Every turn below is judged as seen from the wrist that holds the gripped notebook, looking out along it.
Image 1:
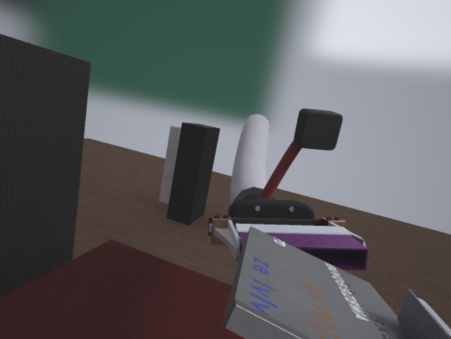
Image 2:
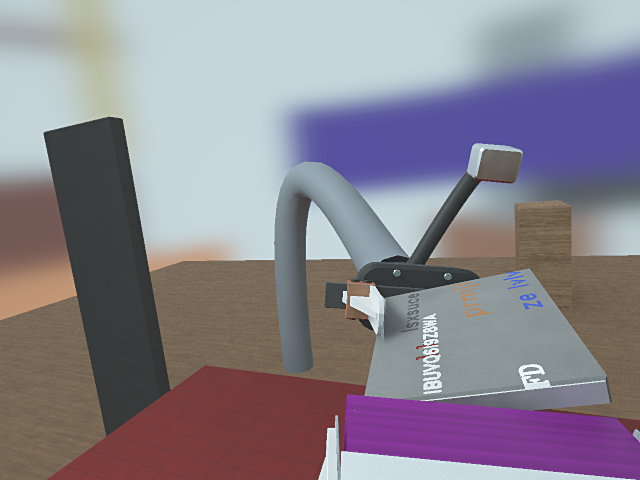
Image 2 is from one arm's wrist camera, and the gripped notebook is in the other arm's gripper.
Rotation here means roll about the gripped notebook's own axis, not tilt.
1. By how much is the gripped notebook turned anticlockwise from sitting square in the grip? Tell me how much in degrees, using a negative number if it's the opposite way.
-22

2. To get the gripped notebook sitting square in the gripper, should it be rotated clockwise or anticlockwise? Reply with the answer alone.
Anticlockwise
